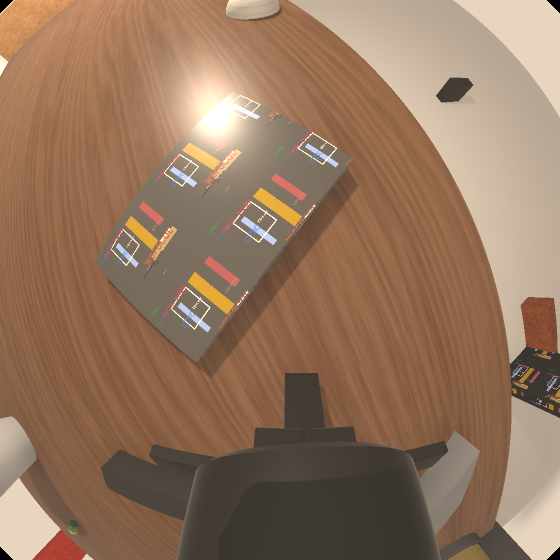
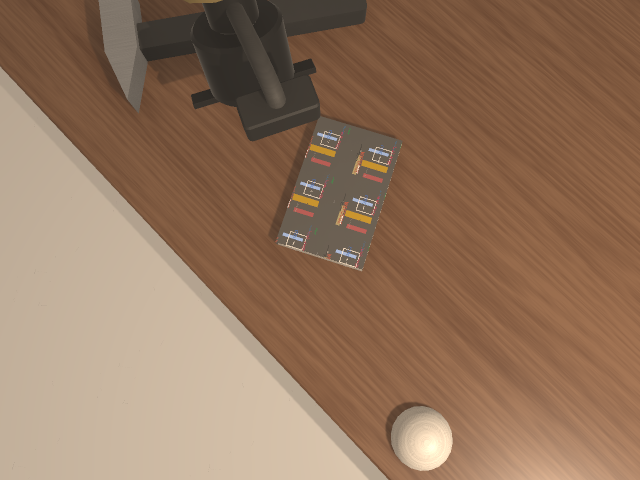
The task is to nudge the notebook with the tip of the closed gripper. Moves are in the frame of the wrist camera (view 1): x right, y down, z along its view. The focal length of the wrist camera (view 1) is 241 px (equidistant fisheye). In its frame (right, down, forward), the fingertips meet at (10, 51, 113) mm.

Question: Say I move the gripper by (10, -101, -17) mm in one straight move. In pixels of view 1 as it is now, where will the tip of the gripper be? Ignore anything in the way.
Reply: (325, 166)

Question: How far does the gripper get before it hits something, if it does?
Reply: All the way

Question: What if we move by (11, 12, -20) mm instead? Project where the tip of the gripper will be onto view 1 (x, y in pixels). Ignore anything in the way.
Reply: (326, 421)

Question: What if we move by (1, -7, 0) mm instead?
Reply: (302, 370)

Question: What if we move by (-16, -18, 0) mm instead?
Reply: (267, 348)
